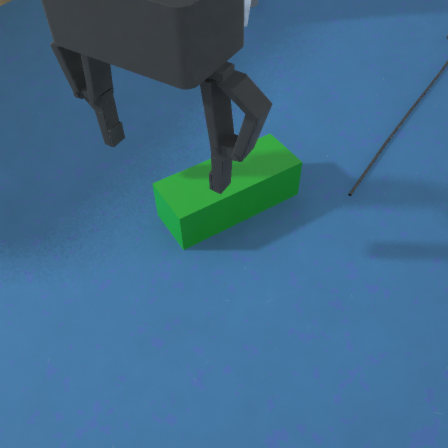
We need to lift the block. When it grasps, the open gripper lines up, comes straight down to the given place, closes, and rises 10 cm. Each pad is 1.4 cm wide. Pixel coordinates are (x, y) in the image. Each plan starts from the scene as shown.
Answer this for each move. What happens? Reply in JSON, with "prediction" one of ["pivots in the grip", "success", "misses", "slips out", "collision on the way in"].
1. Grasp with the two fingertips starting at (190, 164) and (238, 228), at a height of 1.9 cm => {"prediction": "success"}
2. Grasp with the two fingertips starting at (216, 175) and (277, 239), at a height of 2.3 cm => {"prediction": "collision on the way in"}
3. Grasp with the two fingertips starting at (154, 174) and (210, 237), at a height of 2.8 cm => {"prediction": "success"}
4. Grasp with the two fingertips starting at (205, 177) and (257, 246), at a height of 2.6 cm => {"prediction": "collision on the way in"}
